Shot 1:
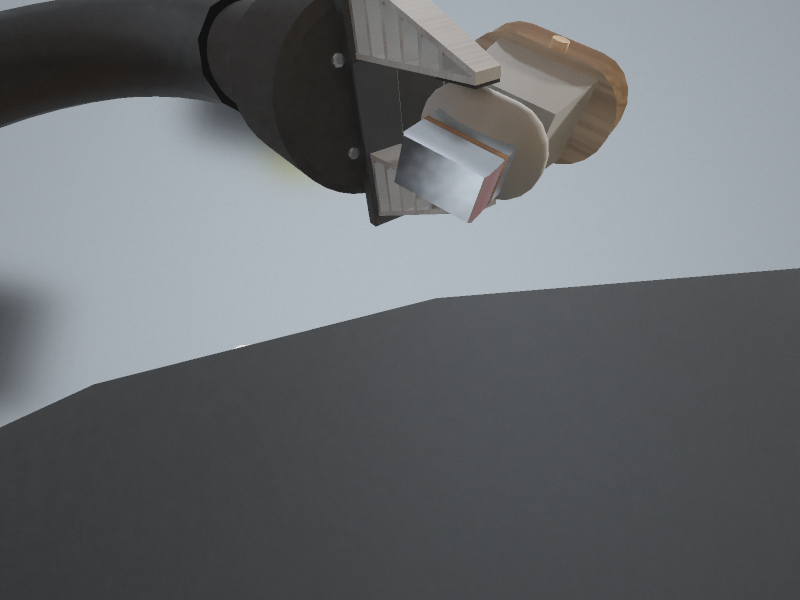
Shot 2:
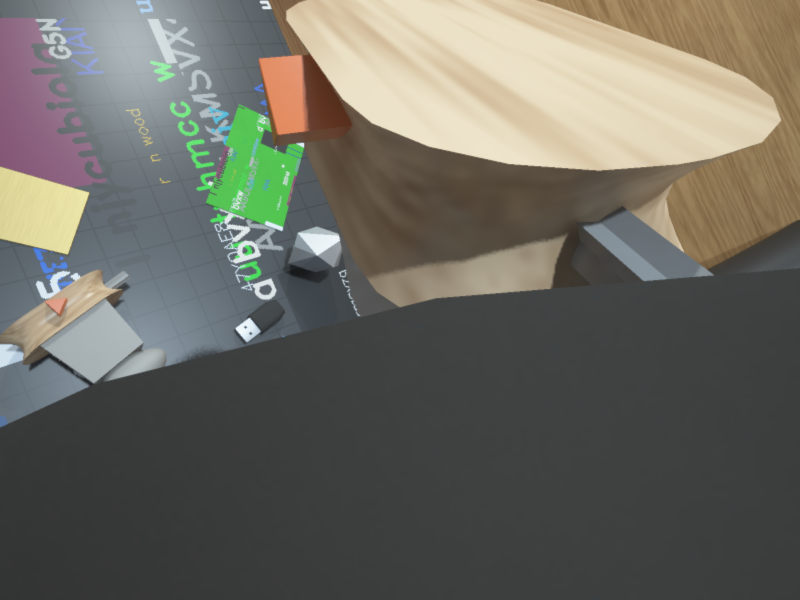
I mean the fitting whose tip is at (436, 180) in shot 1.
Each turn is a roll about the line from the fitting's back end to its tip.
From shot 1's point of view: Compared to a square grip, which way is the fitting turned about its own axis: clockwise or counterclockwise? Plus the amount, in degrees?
19.3 degrees clockwise

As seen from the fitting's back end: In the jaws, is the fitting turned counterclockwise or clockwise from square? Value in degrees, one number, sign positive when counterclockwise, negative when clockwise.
19.3

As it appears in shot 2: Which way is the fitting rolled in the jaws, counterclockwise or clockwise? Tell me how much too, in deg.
19.3 degrees counterclockwise
